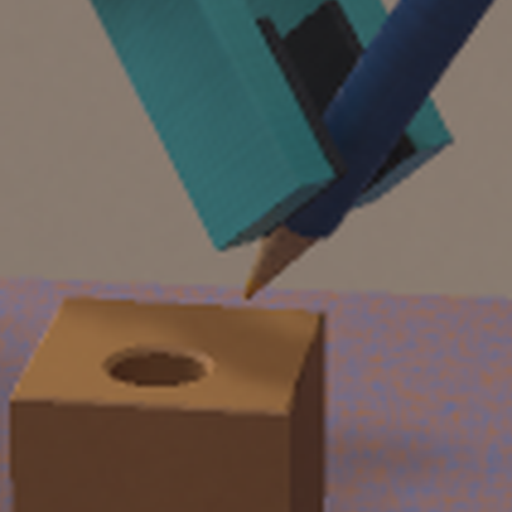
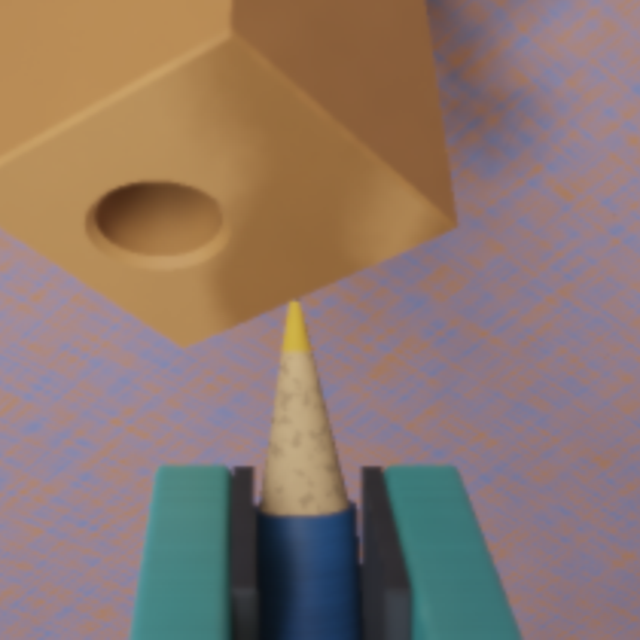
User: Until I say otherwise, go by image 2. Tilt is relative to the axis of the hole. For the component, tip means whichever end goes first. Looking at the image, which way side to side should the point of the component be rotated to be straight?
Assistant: Right

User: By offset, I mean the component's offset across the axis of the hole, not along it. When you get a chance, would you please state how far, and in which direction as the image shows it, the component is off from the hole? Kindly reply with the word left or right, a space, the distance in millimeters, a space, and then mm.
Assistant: right 15.8 mm

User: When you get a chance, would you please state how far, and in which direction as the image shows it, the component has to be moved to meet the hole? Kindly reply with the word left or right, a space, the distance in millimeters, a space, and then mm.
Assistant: left 15.8 mm

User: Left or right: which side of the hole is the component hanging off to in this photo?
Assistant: right

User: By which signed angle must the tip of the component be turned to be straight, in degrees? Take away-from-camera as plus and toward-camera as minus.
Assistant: +35°

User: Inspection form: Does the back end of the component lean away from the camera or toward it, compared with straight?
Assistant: The back end leans 35° away from the camera.

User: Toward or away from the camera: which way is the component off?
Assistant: Away from the camera

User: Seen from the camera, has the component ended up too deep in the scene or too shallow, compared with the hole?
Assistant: Too deep
